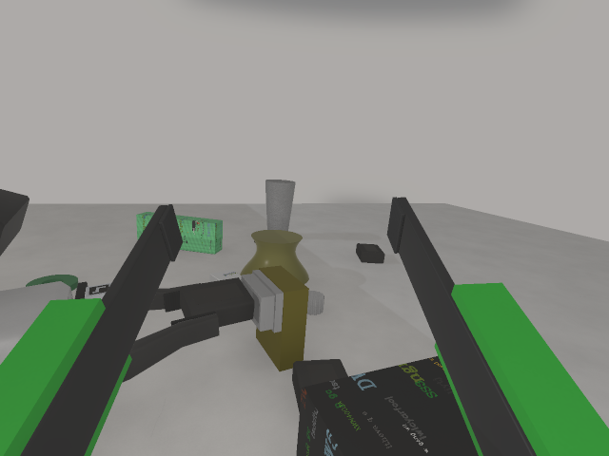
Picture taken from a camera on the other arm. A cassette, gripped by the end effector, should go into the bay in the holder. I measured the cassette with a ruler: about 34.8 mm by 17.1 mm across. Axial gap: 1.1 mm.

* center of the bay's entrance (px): (249, 301)
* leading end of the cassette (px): (245, 297)
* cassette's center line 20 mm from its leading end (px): (219, 302)
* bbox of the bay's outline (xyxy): [241, 280, 259, 324]
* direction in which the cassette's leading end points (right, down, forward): [0.85, -0.08, 0.52]
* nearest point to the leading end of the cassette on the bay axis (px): (248, 301)
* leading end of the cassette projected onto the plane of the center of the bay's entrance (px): (246, 297)
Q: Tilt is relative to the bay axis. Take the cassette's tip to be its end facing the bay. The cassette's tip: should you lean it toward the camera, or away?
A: toward
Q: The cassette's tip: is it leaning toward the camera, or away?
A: away
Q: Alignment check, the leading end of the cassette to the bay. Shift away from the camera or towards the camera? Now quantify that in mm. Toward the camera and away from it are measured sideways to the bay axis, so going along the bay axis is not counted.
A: Unclear from this view: somewhere between 12.0 mm towards and 2.0 mm towards. I'd look again from closer, or from another side.
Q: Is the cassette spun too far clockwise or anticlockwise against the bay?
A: clockwise
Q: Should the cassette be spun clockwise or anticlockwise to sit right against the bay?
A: anticlockwise
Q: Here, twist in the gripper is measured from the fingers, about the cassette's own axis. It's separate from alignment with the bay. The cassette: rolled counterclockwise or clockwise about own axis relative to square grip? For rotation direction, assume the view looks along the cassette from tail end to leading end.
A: clockwise
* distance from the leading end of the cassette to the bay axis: 7.7 mm
